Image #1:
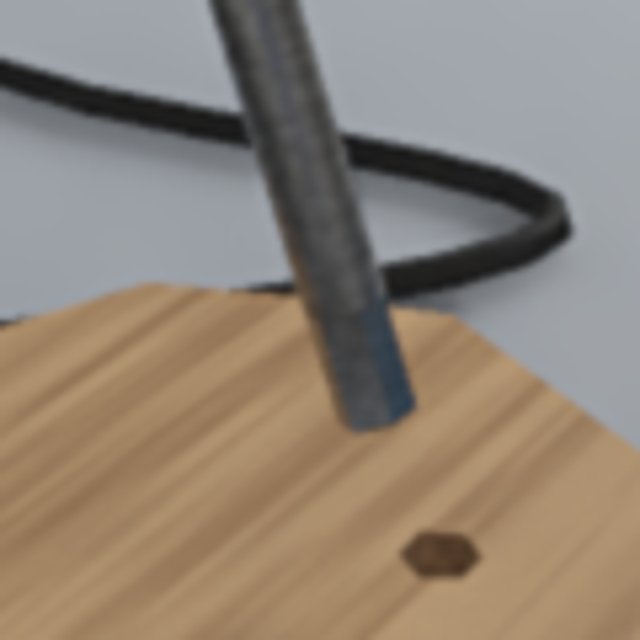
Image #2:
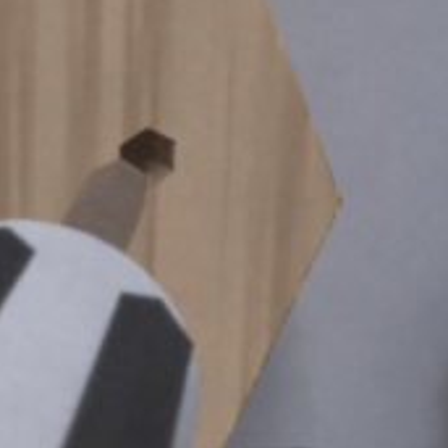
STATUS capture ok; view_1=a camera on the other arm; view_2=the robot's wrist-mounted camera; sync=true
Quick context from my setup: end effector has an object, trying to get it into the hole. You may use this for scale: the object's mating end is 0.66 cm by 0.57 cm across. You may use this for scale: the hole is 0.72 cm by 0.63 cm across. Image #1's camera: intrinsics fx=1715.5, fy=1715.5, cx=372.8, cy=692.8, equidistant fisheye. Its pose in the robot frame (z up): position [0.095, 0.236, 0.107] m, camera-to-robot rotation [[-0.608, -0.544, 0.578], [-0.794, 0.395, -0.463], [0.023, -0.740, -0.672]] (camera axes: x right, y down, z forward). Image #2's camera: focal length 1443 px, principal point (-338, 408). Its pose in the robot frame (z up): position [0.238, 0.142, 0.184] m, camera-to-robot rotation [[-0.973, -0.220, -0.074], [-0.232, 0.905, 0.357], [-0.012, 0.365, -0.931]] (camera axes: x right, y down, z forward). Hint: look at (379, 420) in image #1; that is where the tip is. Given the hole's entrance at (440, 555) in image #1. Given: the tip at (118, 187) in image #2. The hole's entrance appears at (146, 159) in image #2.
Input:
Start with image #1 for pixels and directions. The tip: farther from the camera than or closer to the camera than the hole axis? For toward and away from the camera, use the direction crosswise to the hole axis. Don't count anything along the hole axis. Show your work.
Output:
Image #1: tip at (379, 420), hole at (440, 555)
Image #2: tip at (118, 187), hole at (146, 159)
Let g be the gap along the axis, d the offset away from image #1's camera, and s the offset to the right in image #1
s ≈ -5.4 mm
In image #1 it looks 10.5 mm out along the axis: 0.79 g + 0.61 d + 0.01 s = 10.5
In image #2 it looks -0.5 mm out along the axis: 0.36 g - 0.87 d + 0.33 s = -0.5
Solving: g = 11.0 mm, d = 3.1 mm
Answer: Farther

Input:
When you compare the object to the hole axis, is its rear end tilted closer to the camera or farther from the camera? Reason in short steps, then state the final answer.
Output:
If it were straight, the object would be seen about 57° from end-on
It's seen about 71° from end-on
Its rear end leans 71 - 57 = 14° farther from the camera, so its tip points closer to the camera
Answer: Farther

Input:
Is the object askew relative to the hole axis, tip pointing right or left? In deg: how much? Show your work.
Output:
Tip at (379, 420)
30 mm back along its center line: (271, 60)
If it were straight, that would be at (390, 69)
The difference has a component of 123.7 px left
At about 13.76 px/mm, that's 123.7 / 13.76 = 9.0 mm
Its rear end leans asin(9.0 / 30) = 17° that way, so its tip points right
Answer: Right, 17 degrees

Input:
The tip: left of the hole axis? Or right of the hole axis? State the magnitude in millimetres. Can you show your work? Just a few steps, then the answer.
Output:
Tip at (379, 420), hole at (440, 555)
Gap along the axis ≈ 11.0 mm
Pushed straight in, it lands at (376, 529)
Its miss has a component of 65.7 px left
Scale that way ≈ 12.05 px/mm
Offset = 65.7 / 12.05 = 5.5 mm
Answer: Left, 5.5 mm
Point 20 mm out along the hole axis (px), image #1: (453, 345)
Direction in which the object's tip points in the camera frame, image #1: [0.27, 0.85, 0.46]
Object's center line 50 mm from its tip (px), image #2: (47, 328)
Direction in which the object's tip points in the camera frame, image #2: [0.38, -0.34, 0.86]
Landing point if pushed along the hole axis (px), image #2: (90, 166)

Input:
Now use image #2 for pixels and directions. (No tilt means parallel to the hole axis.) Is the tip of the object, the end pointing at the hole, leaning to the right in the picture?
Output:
Yes

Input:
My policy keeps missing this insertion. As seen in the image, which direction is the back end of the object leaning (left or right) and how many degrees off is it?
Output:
Left, 22 degrees
